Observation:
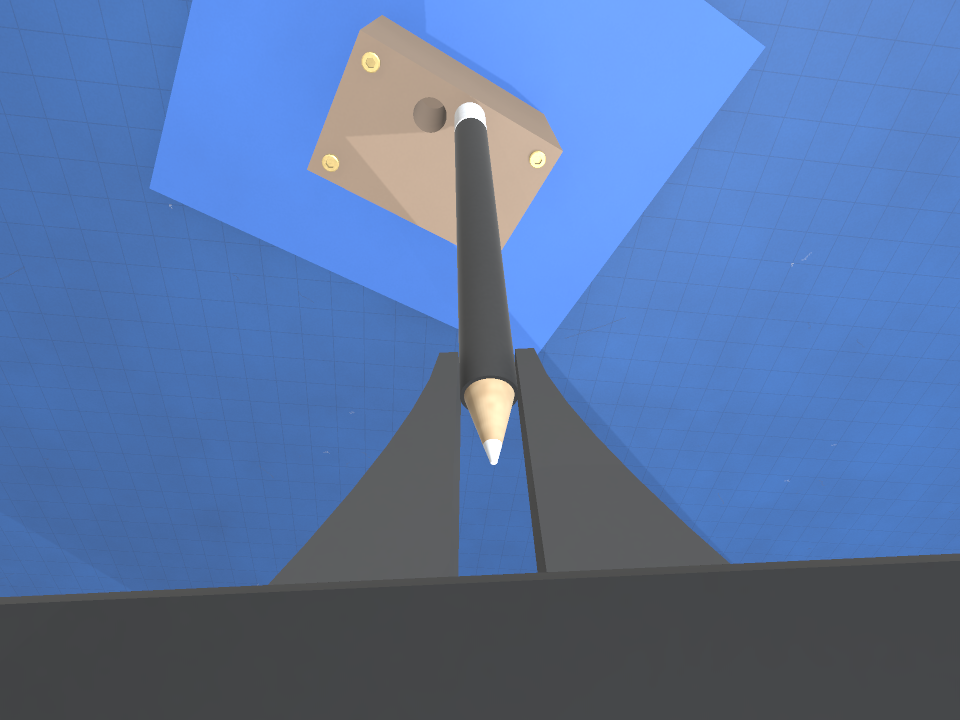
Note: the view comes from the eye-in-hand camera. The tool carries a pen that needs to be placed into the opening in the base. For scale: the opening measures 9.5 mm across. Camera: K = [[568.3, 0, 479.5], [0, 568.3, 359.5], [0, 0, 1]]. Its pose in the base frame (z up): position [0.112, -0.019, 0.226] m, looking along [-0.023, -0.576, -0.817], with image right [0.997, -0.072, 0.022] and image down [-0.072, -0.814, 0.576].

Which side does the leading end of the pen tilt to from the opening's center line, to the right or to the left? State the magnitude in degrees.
Left, 1°

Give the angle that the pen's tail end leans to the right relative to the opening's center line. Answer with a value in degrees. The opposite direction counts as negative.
1

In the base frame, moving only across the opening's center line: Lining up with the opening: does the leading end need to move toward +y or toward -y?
+y

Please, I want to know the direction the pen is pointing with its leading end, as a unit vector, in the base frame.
[-0.01, 0.16, -0.99]

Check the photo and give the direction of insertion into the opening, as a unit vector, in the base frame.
[0.00, 0.00, -1.00]

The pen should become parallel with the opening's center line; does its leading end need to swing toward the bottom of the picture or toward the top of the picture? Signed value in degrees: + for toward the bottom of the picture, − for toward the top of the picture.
9

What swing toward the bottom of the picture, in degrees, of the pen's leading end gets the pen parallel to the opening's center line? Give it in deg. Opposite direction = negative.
9

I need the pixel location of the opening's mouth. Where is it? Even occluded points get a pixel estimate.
(429, 115)

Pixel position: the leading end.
(469, 116)

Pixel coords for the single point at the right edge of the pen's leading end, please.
(481, 116)

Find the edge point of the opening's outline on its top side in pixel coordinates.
(429, 97)

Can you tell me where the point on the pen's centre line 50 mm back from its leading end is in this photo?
(476, 207)

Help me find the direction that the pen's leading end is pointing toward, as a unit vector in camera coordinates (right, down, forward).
[-0.04, -0.70, 0.72]

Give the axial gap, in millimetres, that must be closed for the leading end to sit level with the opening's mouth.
Unclear when looking along the axis: about 0 to 10 mm. A look from the side would help.

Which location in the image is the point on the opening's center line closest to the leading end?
(429, 117)

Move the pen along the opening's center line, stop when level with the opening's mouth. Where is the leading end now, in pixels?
(469, 114)
